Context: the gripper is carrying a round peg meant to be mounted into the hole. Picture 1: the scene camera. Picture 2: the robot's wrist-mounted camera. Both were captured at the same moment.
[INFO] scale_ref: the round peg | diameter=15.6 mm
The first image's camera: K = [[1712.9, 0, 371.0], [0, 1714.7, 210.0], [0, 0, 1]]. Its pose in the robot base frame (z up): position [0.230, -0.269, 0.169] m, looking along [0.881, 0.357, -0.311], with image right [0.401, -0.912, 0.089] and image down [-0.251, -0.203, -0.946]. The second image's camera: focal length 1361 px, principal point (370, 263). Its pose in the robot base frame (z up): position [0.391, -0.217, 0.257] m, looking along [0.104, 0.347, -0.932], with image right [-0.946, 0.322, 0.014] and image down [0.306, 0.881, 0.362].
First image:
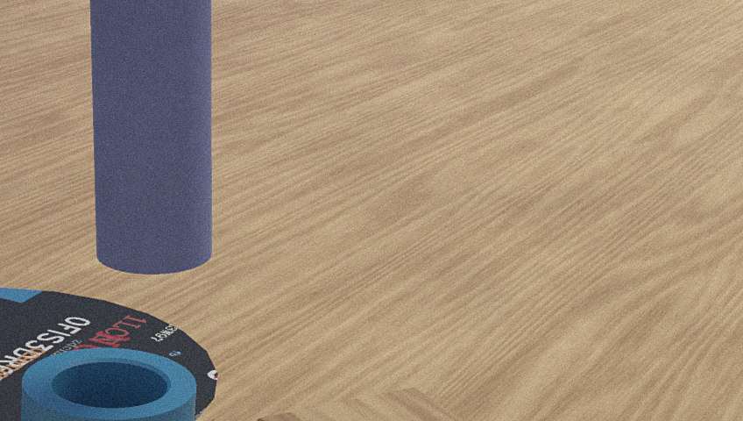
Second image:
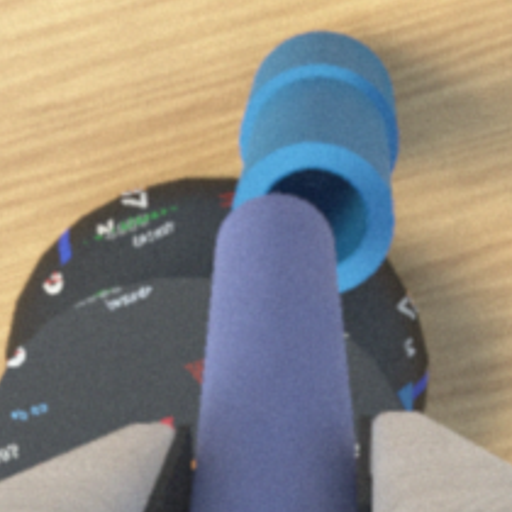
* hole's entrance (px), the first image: (109, 382)
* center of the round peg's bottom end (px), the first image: (154, 253)
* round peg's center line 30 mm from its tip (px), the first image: (151, 37)
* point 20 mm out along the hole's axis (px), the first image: (116, 245)
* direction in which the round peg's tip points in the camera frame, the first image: [-0.03, 0.95, 0.32]
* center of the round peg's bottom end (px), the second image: (275, 249)
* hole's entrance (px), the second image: (313, 220)
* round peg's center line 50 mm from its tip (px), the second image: (276, 444)
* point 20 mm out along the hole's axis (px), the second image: (309, 271)
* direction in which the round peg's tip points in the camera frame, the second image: [-0.07, -0.39, 0.92]
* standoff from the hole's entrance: 19 mm
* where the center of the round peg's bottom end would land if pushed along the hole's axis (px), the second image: (282, 203)
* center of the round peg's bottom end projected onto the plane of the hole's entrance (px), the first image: (147, 380)
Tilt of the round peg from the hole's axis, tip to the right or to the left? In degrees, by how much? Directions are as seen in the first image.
right, 3.6°
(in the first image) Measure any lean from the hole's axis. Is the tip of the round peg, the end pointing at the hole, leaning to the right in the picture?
Yes
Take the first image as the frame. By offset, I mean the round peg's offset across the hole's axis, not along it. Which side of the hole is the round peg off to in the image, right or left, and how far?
Right, 5 mm
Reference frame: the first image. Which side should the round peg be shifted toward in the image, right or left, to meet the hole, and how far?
Left, 5 mm
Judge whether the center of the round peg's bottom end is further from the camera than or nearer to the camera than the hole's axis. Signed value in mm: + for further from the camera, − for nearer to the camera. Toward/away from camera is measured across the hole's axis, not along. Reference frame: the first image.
+1
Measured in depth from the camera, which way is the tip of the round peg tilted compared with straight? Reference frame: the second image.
Toward the camera
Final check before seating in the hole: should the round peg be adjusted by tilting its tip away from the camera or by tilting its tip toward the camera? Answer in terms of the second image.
It should be adjusted by tilting its tip 1.7° away from the camera.
